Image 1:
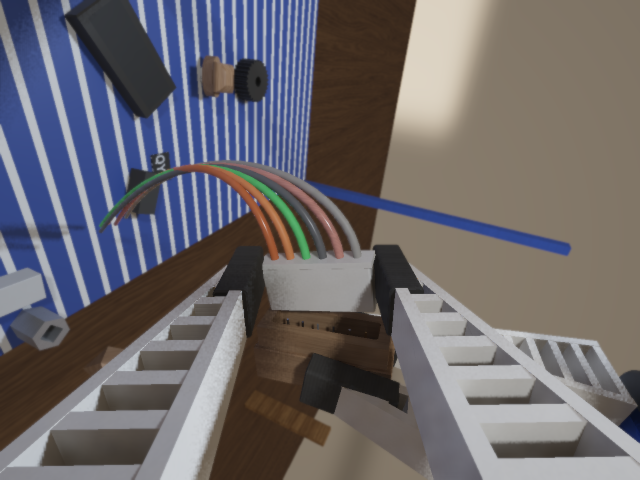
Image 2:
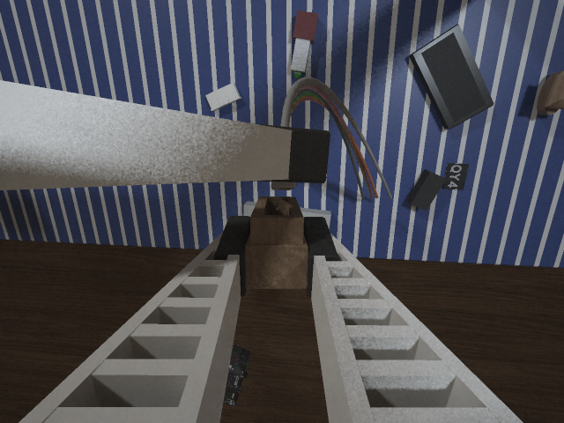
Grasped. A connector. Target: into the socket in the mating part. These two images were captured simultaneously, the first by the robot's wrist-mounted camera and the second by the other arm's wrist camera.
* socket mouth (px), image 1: (325, 322)
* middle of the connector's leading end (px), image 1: (323, 304)
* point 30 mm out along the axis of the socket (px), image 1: (324, 250)
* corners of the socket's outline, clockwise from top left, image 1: (280, 307), (381, 323), (378, 340), (270, 321)
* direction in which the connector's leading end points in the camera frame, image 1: [0.16, 0.91, 0.37]
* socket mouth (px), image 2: (277, 205)
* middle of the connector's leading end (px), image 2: (282, 188)
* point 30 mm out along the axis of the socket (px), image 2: (278, 127)
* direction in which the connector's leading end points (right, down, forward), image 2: [-0.03, 1.00, 0.05]
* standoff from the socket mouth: 6 mm
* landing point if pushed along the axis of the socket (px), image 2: (281, 204)
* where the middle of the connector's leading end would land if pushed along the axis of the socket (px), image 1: (323, 318)
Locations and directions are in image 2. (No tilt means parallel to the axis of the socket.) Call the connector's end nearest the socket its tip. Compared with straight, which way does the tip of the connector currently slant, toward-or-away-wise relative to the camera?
Toward the camera
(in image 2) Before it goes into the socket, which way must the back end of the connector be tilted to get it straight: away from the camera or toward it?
The back end must be tilted 8.4° toward the camera.
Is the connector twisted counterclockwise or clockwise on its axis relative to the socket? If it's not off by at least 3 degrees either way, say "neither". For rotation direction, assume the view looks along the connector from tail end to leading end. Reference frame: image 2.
neither
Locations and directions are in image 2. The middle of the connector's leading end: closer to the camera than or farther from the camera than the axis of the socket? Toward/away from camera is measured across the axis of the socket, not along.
farther
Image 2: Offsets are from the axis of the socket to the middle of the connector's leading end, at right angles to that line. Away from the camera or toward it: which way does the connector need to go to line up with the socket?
toward
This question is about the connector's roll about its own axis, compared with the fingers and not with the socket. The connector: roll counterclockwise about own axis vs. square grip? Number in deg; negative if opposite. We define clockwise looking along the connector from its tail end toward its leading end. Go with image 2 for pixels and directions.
-16.2
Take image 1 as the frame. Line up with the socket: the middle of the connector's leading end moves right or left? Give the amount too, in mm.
right, 1 mm
